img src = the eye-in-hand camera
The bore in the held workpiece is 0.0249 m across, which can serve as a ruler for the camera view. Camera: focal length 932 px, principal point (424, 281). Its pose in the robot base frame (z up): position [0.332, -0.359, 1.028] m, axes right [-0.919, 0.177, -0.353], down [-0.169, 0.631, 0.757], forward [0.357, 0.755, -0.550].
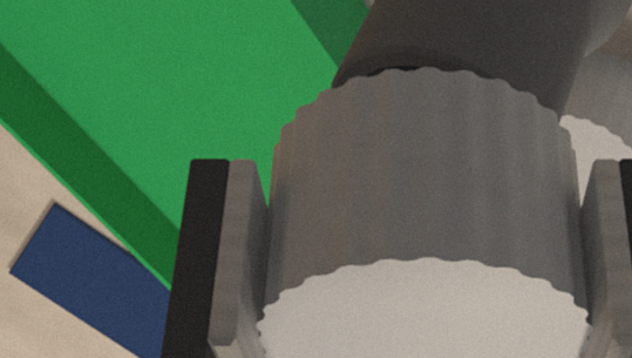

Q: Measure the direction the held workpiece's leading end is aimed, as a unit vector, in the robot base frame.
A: [0.32, -0.18, -0.93]
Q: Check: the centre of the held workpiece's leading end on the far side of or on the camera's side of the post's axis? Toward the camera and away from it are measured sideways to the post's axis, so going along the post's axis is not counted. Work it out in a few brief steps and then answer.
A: Leading end at (424, 171), post at (433, 135)
Gap along the axis ≈ 7.0 mm
Pushed straight on, it lands at (447, 119)
Its miss has a component of 20.0 px towards the camera
Scale that way ≈ 5.87 px/mm
Offset = 20.0 / 5.87 = 3.4 mm
So: Camera's side
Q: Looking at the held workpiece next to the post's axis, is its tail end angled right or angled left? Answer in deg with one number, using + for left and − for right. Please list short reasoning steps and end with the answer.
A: Leading end at (424, 171)
10 mm back along its center line: (424, 257)
If it were straight, that would be at (388, 251)
The difference has a component of 34.7 px right
At about 10.61 px/mm, that's 34.7 / 10.61 = 3.3 mm
Its tail end leans asin(3.3 / 10) = 19° that way, so its leading end points left
So: -19
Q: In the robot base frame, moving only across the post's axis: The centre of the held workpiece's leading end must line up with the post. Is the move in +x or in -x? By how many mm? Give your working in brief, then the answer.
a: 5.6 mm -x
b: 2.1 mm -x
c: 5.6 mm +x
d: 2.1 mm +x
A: Move right ≈ -0.6 mm, along [-0.89, 0.46, -0.04]
Move away from the camera ≈ 3.4 mm, along [0.46, 0.88, -0.09]
x: -0.6 × -0.89 + 3.4 × 0.46 = 2.1 mm
So: d
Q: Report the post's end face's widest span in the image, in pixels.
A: 219 px
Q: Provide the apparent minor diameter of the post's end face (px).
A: 132 px
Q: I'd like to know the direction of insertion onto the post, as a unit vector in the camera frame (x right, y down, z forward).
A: [0.33, -0.81, 0.47]
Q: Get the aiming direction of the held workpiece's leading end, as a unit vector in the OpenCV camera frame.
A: [0.00, -0.87, 0.49]
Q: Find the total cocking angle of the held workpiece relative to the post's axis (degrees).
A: 20 deg
